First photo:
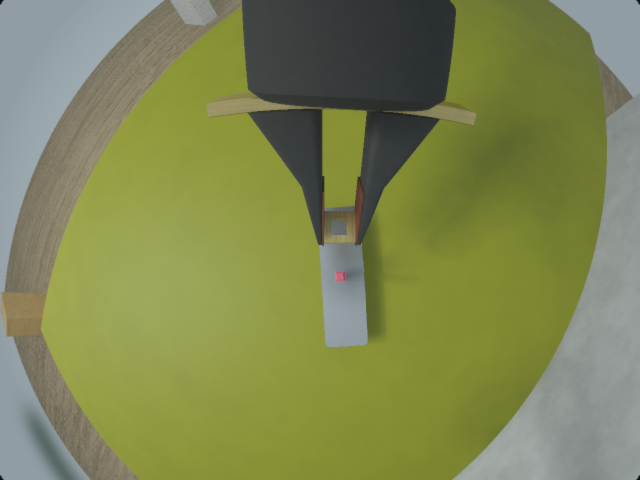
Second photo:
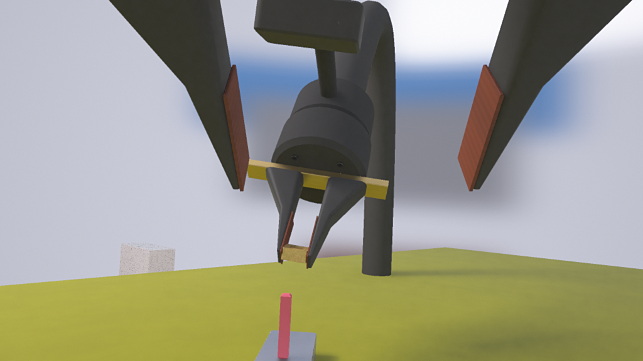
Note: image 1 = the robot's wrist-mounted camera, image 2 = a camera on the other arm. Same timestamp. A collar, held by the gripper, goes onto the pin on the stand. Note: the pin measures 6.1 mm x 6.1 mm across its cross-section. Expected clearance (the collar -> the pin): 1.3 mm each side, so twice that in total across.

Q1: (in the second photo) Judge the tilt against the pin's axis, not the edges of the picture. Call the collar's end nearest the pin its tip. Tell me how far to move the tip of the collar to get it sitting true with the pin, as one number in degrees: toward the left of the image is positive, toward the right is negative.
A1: -6°
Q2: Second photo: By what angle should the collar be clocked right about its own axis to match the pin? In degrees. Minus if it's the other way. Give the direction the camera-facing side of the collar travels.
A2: 4
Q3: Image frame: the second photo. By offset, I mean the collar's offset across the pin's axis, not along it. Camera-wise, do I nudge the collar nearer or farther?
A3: nearer
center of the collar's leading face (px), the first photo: (338, 228)
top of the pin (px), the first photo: (340, 276)
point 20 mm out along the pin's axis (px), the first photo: (338, 276)
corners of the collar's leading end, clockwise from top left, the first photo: (323, 213), (353, 213), (353, 243), (323, 243)
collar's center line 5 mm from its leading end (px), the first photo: (339, 227)
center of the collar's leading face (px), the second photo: (295, 259)
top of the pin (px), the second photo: (286, 293)
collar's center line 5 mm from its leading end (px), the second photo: (296, 251)
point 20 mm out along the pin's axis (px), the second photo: (288, 260)
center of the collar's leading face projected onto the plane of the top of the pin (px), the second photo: (293, 285)
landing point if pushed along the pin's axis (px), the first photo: (339, 233)
